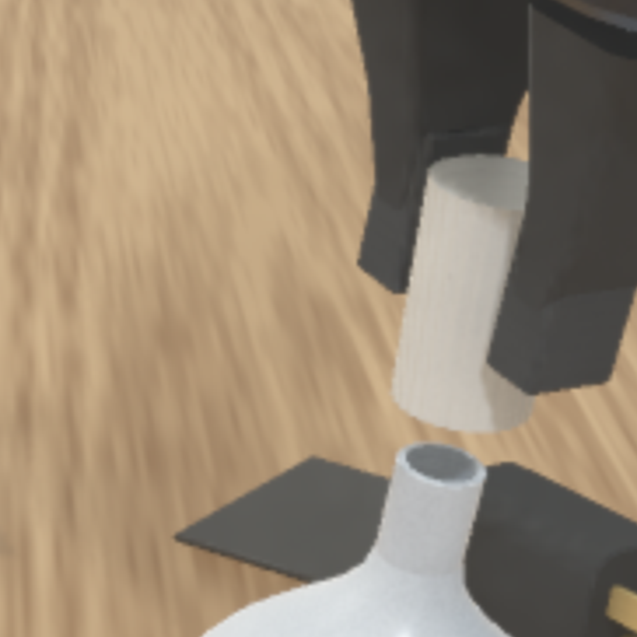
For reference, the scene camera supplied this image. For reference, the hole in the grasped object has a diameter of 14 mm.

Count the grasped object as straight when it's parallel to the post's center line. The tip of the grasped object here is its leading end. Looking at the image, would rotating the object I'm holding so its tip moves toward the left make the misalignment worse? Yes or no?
No

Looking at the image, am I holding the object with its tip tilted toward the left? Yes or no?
No

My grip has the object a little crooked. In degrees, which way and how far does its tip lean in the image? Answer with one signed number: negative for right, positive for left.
-3°
